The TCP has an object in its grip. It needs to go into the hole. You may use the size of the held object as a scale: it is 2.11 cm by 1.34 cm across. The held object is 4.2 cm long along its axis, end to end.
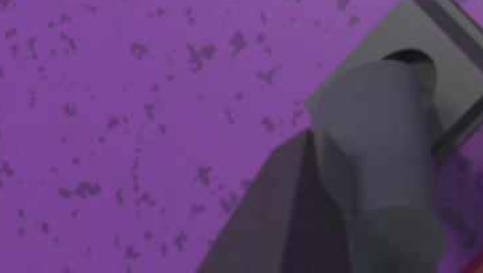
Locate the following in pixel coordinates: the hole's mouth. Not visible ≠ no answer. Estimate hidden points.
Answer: (392, 95)
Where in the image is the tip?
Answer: (364, 102)
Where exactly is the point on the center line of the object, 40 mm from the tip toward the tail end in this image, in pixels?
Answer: (366, 251)
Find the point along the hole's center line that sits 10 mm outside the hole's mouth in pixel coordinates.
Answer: (373, 100)
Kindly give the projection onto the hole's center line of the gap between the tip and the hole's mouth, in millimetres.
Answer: 14 mm
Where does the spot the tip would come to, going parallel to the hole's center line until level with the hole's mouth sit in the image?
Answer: (392, 95)
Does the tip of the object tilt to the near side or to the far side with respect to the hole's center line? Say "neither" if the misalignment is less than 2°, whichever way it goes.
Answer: far side
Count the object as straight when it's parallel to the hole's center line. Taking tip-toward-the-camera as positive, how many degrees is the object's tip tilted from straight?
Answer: -16 degrees
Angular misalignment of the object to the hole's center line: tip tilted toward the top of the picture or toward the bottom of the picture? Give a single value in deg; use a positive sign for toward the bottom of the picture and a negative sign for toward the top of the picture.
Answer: -26
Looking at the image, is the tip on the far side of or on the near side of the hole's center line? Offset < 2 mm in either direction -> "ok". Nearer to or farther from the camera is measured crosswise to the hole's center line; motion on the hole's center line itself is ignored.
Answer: ok
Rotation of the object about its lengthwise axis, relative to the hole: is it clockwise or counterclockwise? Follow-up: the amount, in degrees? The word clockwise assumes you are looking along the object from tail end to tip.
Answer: clockwise, 14°
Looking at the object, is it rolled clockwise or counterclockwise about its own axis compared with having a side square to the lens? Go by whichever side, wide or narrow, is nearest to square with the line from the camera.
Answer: counterclockwise
